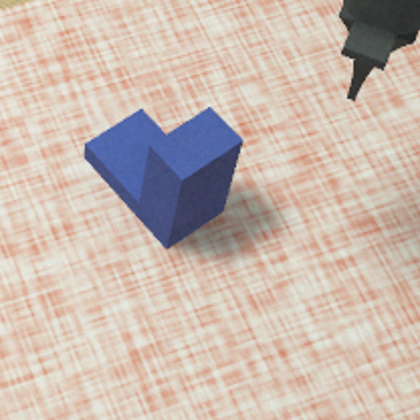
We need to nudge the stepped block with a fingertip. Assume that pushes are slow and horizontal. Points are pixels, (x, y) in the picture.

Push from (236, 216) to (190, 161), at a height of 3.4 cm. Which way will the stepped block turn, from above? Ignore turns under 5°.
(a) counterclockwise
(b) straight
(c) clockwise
a
